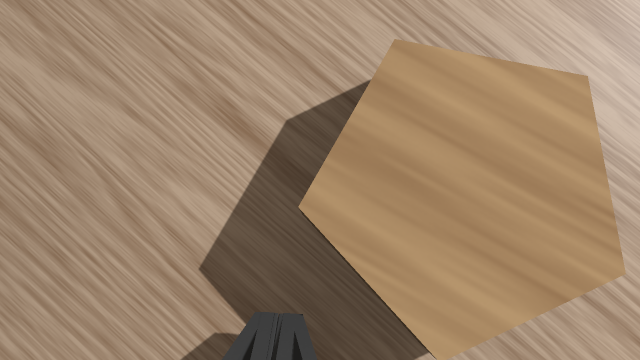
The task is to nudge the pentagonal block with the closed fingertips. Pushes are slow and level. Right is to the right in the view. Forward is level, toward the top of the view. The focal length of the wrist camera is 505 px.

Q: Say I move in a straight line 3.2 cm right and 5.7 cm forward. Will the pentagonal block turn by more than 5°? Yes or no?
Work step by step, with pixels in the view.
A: The push goes from [278, 338] to [398, 121].
In the view, it goes mostly up.
The center of mass is at [455, 193]. Projected to the push's height, it's at [449, 195].
The push's line passes left of the center of mass.
Pushing up, left of the center of mass, turns it clockwise.
Answer: Yes

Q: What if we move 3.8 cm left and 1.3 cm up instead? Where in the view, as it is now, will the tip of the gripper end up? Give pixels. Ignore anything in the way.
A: [110, 347]
